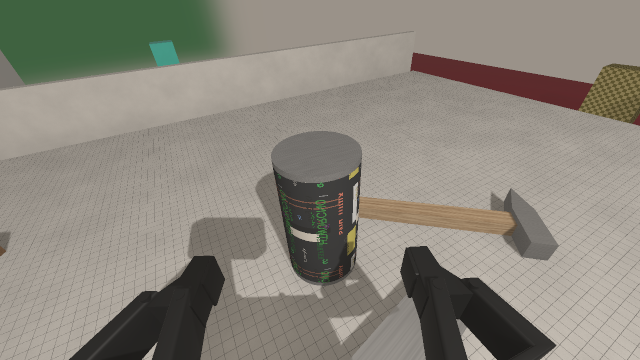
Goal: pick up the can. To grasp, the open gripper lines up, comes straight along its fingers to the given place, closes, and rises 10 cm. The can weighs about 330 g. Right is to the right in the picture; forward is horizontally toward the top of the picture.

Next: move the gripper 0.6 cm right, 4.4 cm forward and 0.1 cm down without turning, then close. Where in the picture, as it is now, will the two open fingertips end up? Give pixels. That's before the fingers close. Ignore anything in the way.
(250, 211) and (393, 204)

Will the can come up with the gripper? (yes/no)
no

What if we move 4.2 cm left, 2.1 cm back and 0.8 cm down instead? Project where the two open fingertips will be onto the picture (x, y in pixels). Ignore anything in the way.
(124, 319) and (322, 311)

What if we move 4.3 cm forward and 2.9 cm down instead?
(250, 239) and (380, 233)

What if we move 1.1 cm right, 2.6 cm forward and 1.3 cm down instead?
(256, 243) and (406, 236)

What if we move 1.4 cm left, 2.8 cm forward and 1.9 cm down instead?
(220, 248) and (364, 242)

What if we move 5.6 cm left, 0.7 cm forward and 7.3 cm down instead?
(175, 322) and (306, 317)

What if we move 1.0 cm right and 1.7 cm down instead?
(246, 285) and (416, 278)

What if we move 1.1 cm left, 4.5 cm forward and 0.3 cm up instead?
(224, 206) and (368, 199)
